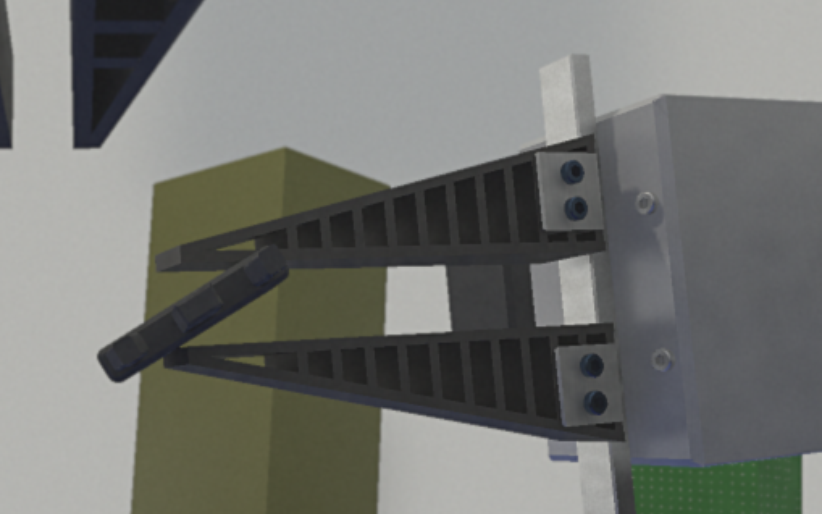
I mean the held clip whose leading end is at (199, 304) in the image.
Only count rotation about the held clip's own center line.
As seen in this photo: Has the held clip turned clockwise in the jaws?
no
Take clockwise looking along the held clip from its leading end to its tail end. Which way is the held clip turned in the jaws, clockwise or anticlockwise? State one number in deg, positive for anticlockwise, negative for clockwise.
28
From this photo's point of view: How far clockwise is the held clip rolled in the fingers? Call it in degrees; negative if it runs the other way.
-28
